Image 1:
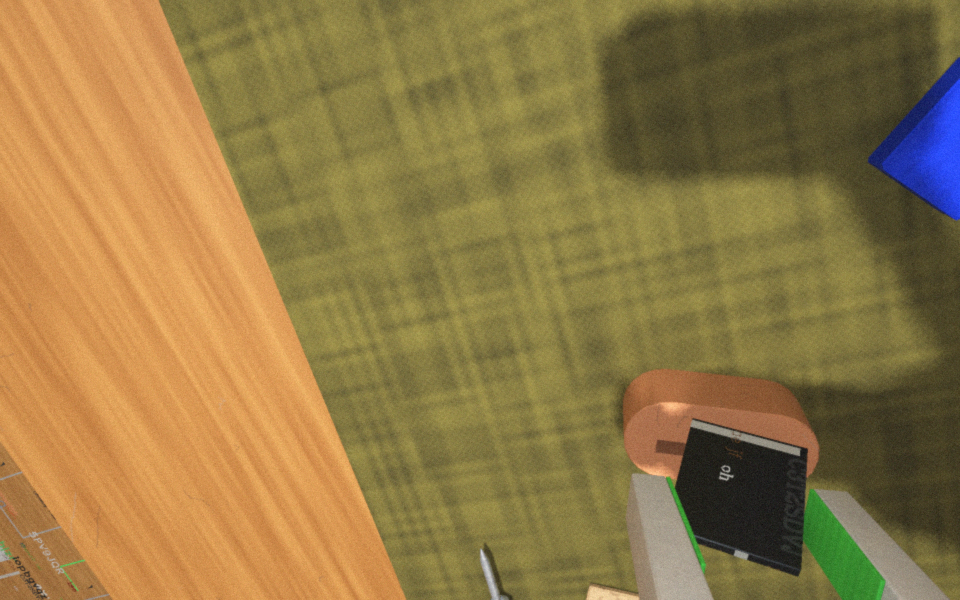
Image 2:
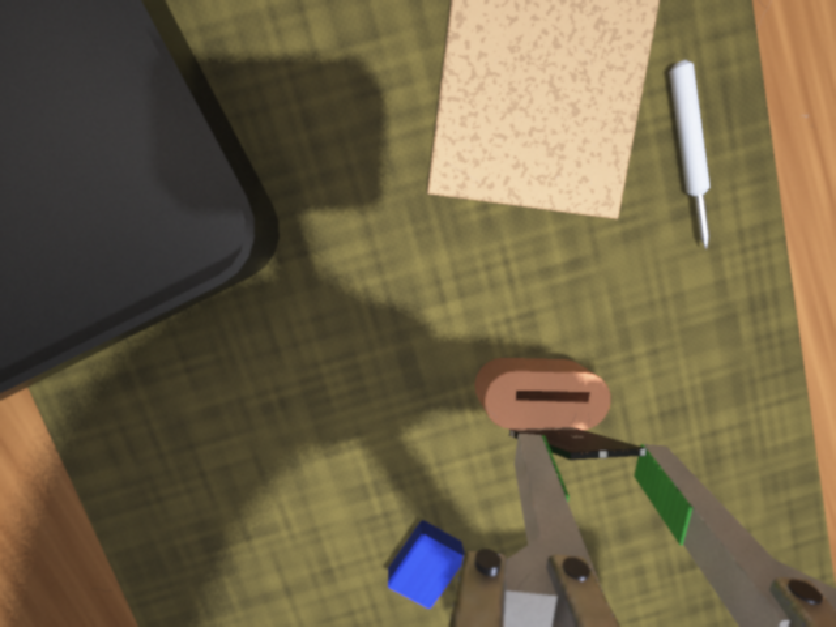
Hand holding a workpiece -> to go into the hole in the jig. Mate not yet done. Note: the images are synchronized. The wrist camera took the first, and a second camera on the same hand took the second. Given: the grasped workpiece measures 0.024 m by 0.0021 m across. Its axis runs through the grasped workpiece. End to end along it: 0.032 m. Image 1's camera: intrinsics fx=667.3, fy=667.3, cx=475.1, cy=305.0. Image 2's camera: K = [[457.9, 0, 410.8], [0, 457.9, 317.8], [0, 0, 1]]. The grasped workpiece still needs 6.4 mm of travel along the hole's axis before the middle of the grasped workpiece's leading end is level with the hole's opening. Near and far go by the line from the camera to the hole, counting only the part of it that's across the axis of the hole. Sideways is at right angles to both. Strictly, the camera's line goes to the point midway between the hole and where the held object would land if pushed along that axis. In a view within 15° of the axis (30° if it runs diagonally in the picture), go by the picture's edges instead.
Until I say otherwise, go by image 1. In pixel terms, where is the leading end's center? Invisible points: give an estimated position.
[747, 435]
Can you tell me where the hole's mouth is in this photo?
[711, 453]
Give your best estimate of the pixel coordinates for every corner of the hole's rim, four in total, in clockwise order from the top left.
[657, 440], [770, 454], [767, 467], [655, 452]
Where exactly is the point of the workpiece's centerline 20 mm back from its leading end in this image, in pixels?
[737, 502]
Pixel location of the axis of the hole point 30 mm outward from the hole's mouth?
[732, 540]
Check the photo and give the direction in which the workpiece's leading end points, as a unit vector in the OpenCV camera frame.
[0.41, -0.52, 0.75]
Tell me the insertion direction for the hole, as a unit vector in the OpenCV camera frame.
[0.19, -0.36, 0.91]
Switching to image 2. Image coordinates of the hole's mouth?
[552, 396]
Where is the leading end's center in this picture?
[541, 431]
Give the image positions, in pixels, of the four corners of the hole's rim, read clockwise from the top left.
[516, 390], [589, 392], [588, 402], [515, 400]
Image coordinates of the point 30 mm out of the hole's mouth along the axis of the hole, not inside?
[591, 432]
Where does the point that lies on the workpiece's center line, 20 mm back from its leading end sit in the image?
[580, 444]
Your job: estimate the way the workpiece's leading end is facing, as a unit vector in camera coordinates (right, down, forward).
[-0.29, 0.05, 0.96]
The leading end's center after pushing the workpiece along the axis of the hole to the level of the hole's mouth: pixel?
[535, 423]
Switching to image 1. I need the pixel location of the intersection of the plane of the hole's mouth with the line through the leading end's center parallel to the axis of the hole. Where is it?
[742, 420]
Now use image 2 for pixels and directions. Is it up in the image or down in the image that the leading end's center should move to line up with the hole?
up
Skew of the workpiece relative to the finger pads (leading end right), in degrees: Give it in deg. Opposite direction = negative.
-19
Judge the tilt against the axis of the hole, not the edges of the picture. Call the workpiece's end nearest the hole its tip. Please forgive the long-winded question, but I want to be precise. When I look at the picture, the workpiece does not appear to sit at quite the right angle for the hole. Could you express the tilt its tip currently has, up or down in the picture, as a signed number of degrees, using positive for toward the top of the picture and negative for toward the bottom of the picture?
-12°
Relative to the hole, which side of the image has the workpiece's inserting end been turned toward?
Left
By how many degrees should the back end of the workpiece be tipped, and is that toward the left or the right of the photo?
14°, toward the left.
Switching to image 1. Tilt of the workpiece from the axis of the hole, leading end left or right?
right
